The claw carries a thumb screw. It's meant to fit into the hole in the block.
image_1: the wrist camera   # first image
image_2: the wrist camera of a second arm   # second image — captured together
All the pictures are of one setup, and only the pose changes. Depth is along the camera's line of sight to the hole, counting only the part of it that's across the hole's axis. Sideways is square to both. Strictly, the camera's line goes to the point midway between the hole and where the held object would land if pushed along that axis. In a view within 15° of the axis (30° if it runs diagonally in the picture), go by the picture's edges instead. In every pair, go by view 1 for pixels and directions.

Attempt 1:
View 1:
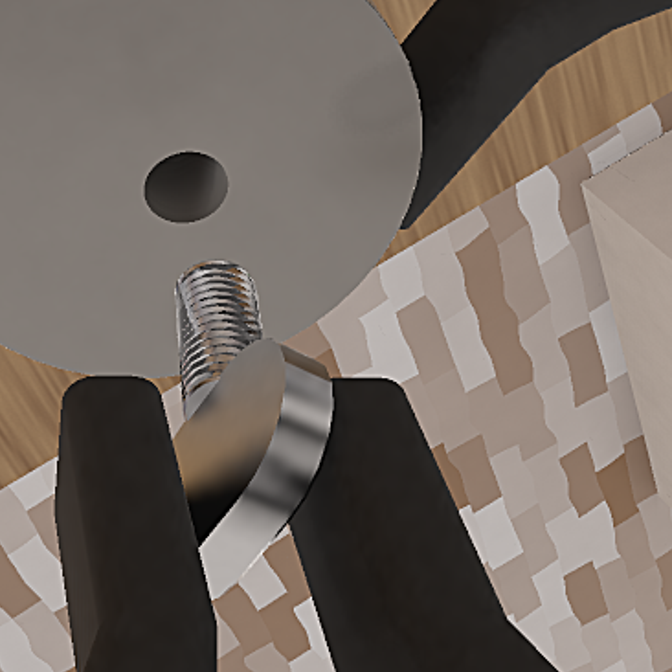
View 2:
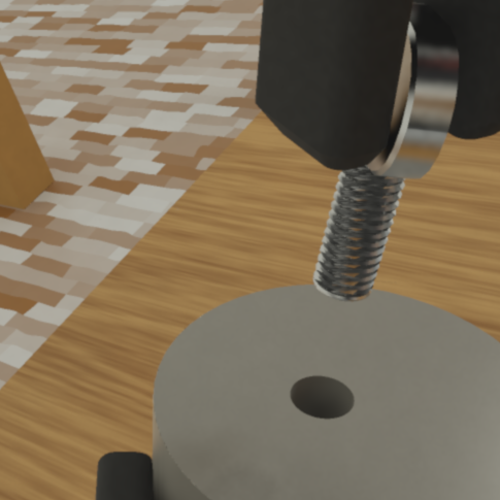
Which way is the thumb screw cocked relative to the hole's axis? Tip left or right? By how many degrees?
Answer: Right, 7°
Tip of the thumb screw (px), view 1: (215, 290)

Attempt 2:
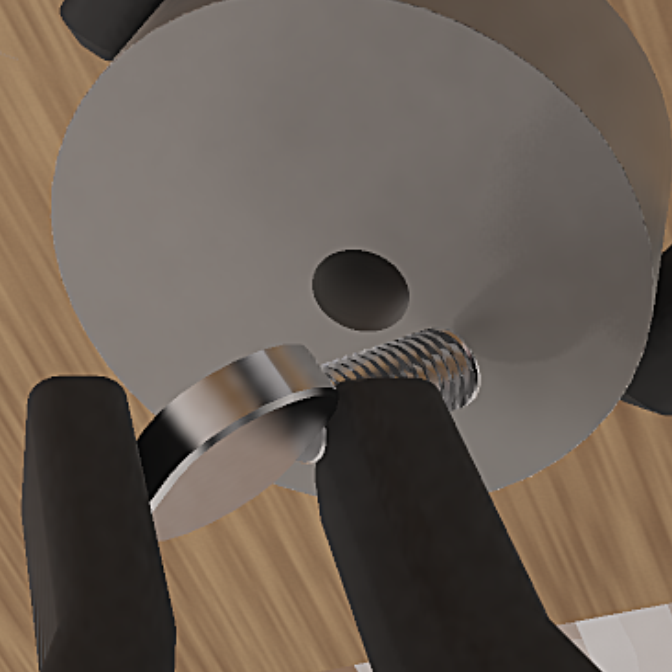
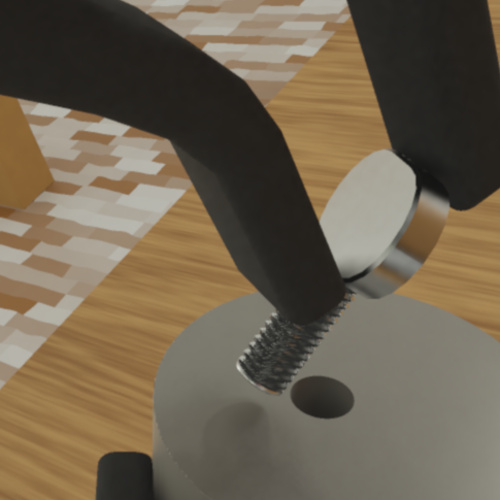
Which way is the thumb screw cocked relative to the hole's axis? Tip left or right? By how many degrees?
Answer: Right, 34°
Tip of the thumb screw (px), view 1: (448, 366)
